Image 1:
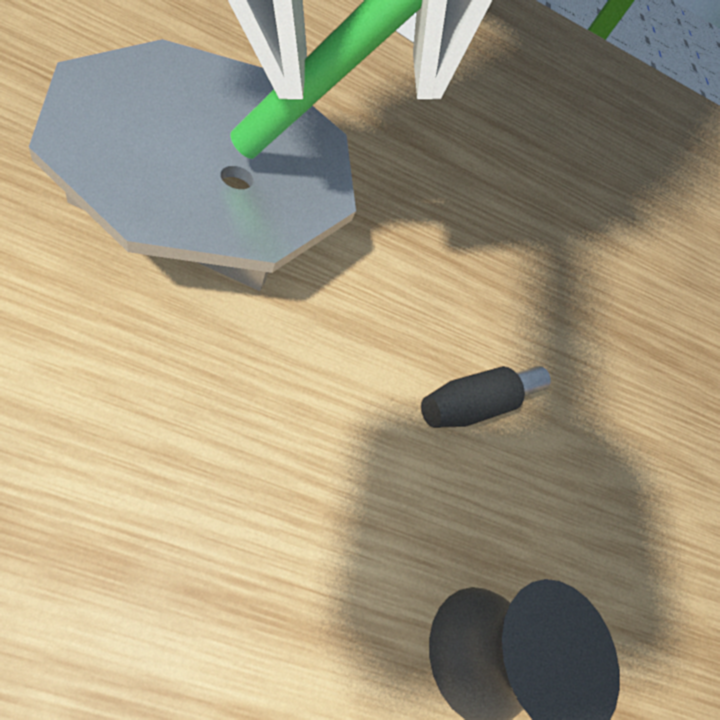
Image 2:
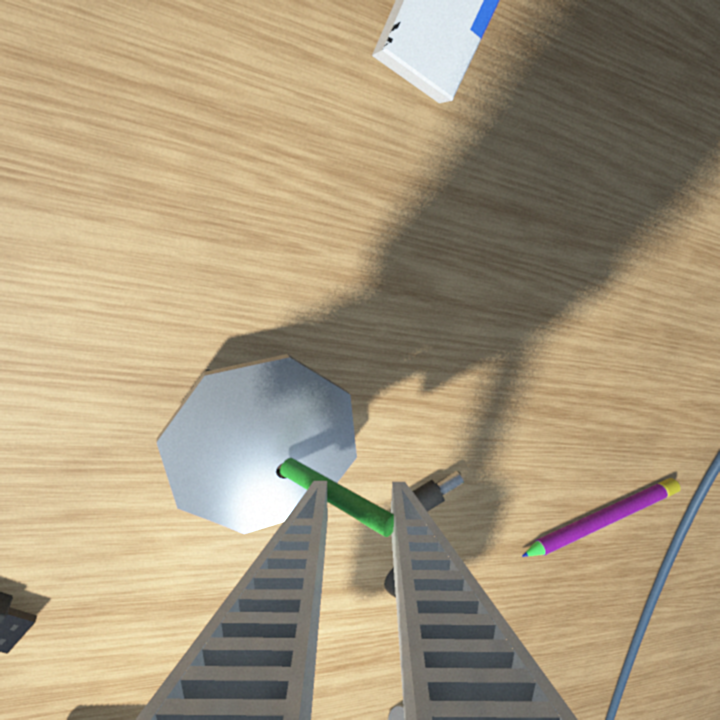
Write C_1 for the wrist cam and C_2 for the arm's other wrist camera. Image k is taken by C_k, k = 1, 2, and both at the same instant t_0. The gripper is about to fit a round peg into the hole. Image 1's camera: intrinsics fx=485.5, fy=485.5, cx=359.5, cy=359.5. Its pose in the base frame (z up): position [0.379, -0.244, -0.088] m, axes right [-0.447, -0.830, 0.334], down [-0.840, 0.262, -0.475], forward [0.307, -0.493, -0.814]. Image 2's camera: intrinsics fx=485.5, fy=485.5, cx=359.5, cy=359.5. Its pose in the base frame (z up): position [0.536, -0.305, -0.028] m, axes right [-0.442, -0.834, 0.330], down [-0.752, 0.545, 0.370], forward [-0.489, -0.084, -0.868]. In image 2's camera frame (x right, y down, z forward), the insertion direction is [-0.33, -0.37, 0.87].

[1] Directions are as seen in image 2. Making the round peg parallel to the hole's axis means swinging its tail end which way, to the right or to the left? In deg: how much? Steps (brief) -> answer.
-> Tip at (287, 466)
30 mm back along its center line: (363, 510)
If it were straight, that would be at (312, 534)
The difference has a component of 57.4 px to the right
At about 3.93 px/mm, that's 57.4 / 3.93 = 14.6 mm
Its tail end leans asin(14.6 / 30) = 29° that way, so its tip points to the left
Final answer: Left, 29°

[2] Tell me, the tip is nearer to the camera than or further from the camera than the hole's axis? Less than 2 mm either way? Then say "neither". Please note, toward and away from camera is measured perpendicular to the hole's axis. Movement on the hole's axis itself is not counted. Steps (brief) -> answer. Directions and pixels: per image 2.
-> Image 2: tip at (287, 466), hole at (285, 470)
Image 1: tip at (243, 144), hole at (237, 177)
Let g be the gap along the axis, d the offset away from image 2's camera, and s the offset to the right in image 2
s ≈ 1.1 mm
In image 2 it looks -0.8 mm out along the axis: 0.59 g + 0.8 d = -0.8
In image 1 it looks 6.0 mm out along the axis: 0.75 g - 0.64 d + 0.14 s = 6.0
Solving: g = 4.3 mm, d = -4.1 mm
Final answer: Nearer

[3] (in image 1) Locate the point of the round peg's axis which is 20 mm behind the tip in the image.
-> (319, 72)

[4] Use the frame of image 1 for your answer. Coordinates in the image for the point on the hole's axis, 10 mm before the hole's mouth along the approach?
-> (244, 132)

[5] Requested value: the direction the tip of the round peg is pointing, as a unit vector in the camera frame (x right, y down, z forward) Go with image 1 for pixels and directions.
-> [-0.76, 0.34, 0.56]

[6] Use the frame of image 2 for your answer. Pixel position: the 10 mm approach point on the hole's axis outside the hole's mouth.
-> (292, 489)

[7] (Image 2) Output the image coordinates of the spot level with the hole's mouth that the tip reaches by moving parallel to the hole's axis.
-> (285, 459)

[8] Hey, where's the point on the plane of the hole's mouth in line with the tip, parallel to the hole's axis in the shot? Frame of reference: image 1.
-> (240, 162)
